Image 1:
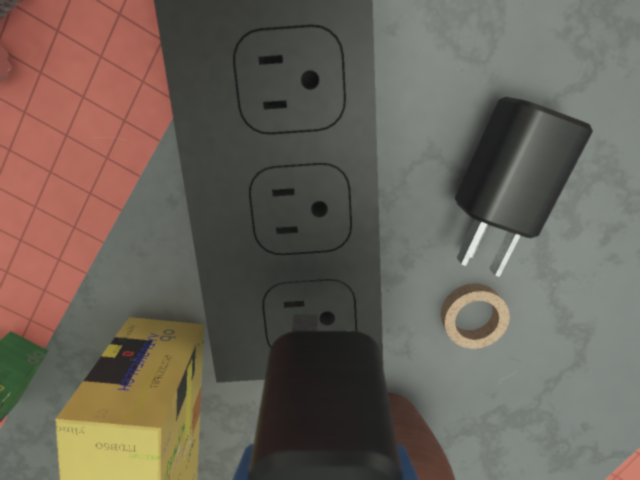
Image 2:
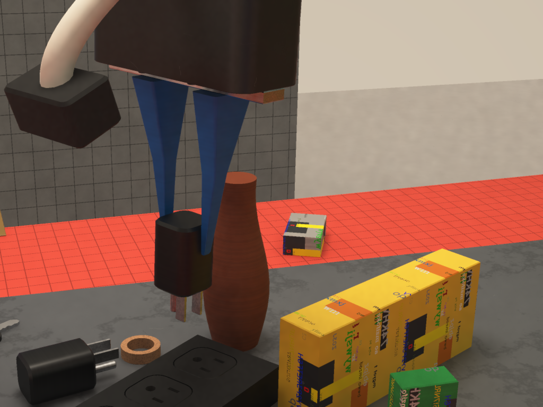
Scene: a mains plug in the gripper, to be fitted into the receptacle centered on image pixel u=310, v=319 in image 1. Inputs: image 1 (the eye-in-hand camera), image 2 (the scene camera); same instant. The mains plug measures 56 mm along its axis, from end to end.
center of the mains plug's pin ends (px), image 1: (324, 336)
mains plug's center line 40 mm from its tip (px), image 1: (325, 448)
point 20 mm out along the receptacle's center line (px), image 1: (309, 351)
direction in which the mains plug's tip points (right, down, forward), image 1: [0.01, -0.37, 0.93]
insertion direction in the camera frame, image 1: [-0.01, -0.34, 0.94]
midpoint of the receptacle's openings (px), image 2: (205, 362)
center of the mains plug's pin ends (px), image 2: (182, 314)
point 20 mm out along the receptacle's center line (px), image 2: (205, 331)
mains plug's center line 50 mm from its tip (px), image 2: (184, 229)
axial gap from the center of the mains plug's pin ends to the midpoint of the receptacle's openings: 34.9 mm
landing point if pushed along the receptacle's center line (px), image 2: (182, 369)
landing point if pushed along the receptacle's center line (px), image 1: (322, 283)

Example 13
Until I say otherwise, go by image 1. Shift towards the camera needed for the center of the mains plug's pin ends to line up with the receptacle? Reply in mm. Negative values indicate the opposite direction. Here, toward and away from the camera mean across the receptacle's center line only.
-13.9

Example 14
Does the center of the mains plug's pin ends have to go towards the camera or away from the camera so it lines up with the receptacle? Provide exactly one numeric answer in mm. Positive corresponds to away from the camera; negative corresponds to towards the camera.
13.9

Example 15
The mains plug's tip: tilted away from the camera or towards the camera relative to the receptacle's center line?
towards

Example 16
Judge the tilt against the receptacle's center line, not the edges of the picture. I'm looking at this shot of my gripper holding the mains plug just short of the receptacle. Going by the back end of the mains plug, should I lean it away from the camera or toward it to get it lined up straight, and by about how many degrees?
Toward the camera, 2.3°

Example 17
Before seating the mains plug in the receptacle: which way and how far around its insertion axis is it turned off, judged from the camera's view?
clockwise 3.5°

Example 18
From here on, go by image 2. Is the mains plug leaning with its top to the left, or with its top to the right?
Top to the right

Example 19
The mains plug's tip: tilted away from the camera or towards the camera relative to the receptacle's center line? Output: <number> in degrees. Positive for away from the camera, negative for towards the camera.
-0.9
